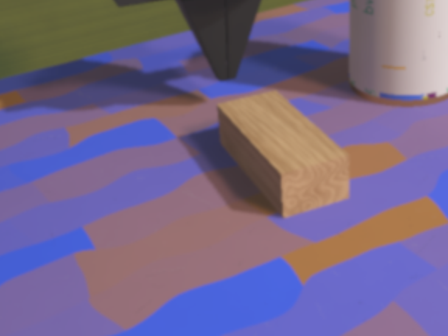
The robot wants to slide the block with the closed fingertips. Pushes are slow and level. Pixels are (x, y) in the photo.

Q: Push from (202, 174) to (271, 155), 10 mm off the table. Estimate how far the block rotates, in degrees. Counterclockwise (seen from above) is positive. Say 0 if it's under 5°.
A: 0

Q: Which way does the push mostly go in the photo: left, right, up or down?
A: right
